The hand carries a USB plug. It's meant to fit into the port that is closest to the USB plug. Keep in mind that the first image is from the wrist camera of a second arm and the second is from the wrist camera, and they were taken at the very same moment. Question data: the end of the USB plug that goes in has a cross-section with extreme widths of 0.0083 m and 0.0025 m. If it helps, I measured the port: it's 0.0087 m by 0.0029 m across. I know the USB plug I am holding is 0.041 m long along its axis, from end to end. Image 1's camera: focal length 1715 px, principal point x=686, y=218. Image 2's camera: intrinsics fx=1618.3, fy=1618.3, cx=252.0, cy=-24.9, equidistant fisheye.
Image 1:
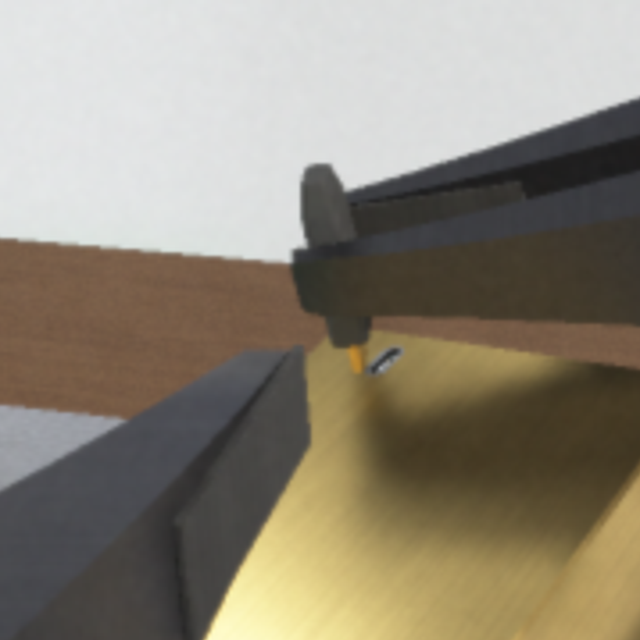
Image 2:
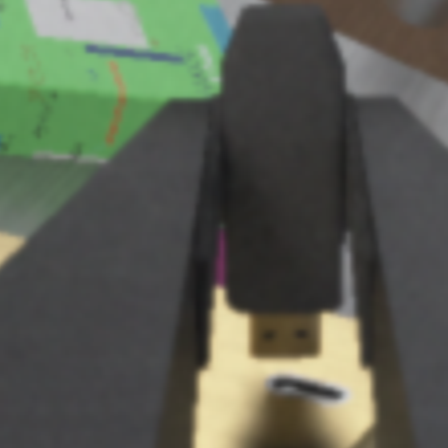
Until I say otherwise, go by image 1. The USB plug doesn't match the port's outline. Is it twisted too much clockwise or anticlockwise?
anticlockwise

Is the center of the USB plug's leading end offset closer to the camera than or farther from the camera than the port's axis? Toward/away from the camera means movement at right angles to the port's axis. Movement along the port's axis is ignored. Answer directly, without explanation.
closer

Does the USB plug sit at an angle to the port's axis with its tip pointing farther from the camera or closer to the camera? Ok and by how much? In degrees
0°

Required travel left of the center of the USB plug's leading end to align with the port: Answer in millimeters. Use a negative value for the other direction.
-4.5

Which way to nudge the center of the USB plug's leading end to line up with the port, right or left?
right
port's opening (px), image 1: x=384, y=360
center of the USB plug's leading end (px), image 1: x=360, y=361
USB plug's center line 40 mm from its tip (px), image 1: x=316, y=176
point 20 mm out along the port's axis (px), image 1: x=364, y=271
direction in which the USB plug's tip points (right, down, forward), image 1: [0.11, 0.88, 0.46]
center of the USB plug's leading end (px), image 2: x=285, y=355
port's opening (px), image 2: x=307, y=388
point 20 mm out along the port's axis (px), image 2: x=306, y=226
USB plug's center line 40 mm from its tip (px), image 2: x=282, y=16
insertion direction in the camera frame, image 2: [0.02, 0.96, 0.28]
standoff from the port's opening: 2.0 mm
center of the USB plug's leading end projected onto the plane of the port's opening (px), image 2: x=285, y=370
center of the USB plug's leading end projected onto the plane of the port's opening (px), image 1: x=362, y=370

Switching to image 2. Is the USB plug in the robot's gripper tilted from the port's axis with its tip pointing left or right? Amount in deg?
0°
